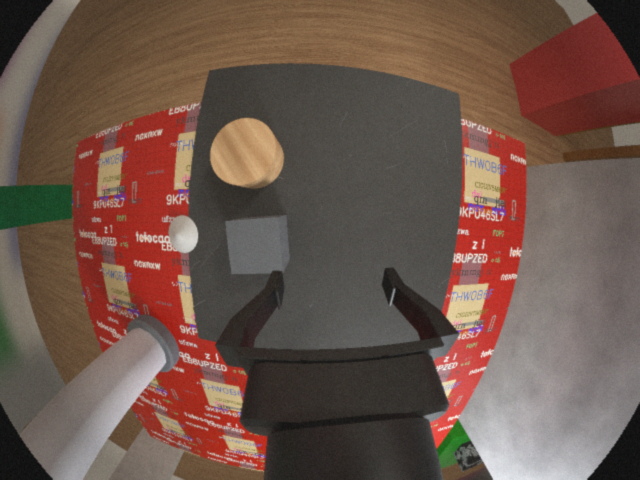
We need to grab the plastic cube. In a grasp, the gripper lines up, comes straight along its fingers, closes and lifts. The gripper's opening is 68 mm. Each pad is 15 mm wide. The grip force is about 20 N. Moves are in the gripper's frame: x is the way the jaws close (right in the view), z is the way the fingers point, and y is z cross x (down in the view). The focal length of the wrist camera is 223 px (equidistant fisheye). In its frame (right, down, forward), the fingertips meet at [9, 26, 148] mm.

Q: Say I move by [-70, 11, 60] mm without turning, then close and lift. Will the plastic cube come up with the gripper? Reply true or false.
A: true

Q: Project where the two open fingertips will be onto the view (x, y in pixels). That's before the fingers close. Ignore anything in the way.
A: [222, 248] and [290, 247]
